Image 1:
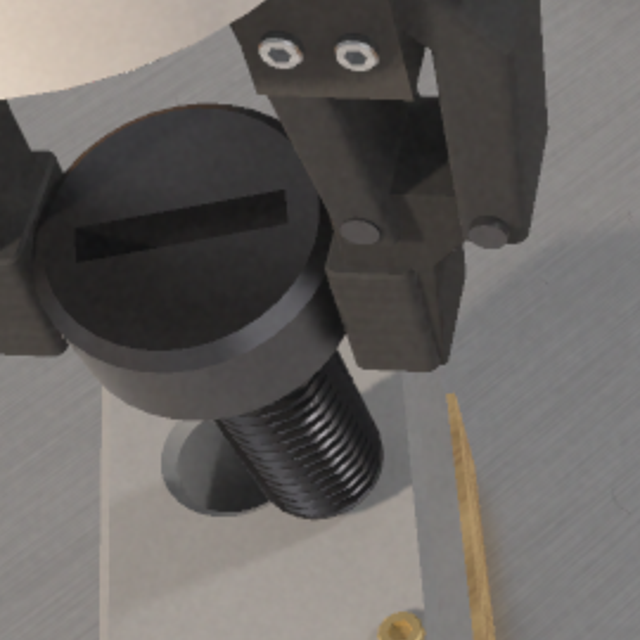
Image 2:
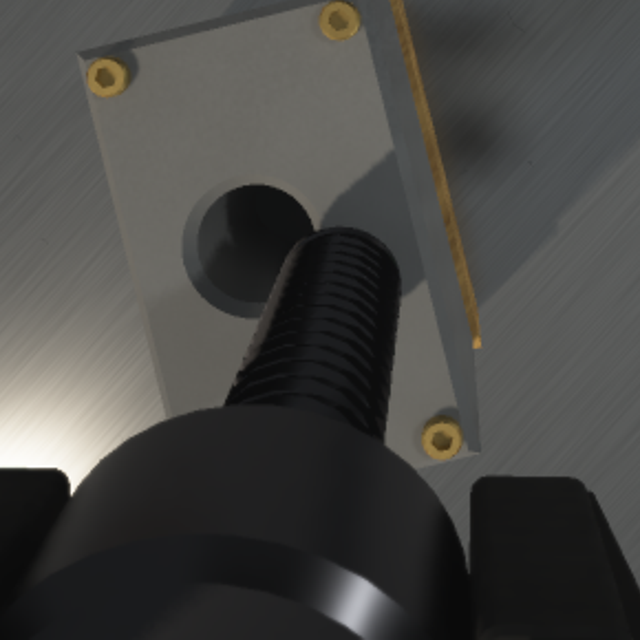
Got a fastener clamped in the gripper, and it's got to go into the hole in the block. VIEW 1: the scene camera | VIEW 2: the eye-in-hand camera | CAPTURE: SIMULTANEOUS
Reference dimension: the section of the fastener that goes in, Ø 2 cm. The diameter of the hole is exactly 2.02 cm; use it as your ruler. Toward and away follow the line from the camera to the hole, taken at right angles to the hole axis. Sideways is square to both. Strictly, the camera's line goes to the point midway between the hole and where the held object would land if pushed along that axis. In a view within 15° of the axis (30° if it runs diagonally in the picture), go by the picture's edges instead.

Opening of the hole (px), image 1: (237, 450)
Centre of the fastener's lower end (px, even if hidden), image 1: (322, 462)
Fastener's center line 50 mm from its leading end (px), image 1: (239, 323)
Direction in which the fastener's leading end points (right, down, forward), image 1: [0.02, 0.48, 0.88]
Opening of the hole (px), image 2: (253, 246)
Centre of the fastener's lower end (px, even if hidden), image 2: (342, 281)
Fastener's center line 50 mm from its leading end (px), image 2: (282, 506)
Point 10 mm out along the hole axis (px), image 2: (238, 263)
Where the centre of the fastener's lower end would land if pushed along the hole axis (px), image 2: (345, 273)
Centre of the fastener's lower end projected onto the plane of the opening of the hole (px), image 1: (328, 477)
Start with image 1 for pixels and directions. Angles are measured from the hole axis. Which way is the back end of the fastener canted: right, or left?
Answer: It's canted left.
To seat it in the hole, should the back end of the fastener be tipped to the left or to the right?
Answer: right
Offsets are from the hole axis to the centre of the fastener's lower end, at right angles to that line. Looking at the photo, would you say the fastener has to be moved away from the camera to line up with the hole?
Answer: Yes
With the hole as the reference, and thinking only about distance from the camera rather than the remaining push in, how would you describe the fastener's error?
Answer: Closer to the camera than the target
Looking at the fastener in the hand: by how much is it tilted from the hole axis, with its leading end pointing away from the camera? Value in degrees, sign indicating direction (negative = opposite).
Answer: 9
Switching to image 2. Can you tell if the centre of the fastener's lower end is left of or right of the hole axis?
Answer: Right
